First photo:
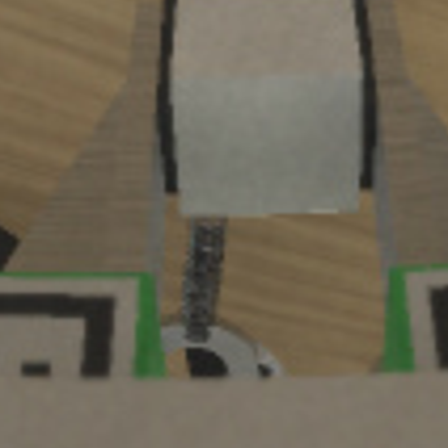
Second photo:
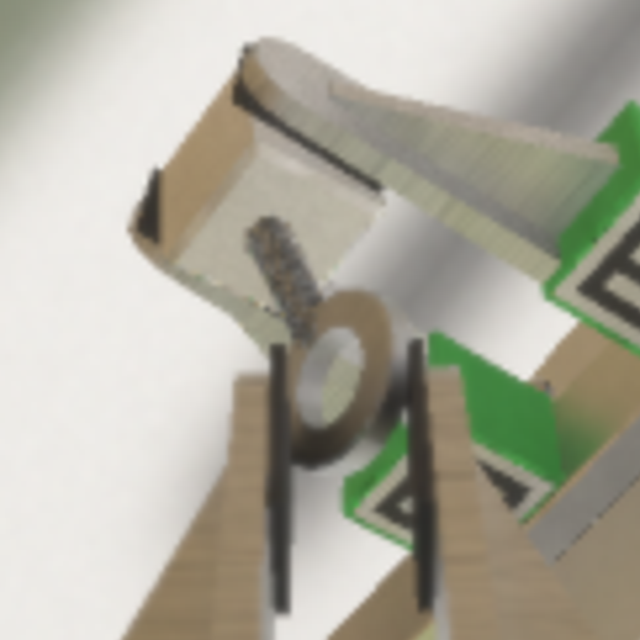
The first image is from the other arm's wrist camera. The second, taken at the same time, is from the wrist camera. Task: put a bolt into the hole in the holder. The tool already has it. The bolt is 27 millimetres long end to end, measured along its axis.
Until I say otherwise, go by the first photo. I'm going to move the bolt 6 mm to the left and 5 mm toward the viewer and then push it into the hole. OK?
No. That move goes the wrong way. Tilt the bolt's rear end 8° to the right and 9° away from the viewer, pivoting on its leading end. Move the bolt 6 mm to the right and 5 mm toward the viewer. Then push it straight in.
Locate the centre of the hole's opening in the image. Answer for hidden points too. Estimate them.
[274, 164]
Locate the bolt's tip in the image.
[208, 214]
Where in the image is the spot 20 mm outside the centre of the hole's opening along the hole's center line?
[277, 312]
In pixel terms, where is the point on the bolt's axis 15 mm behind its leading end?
[196, 330]
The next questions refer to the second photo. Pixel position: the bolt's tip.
[267, 233]
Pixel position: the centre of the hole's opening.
[266, 240]
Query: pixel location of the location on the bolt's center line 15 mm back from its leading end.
[320, 339]
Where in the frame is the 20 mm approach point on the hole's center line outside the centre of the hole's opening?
[282, 380]
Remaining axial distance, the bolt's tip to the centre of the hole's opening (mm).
11 mm
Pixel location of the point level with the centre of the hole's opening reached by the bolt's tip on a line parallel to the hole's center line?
[259, 165]
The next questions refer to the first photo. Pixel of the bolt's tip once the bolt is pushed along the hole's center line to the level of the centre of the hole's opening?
[204, 134]
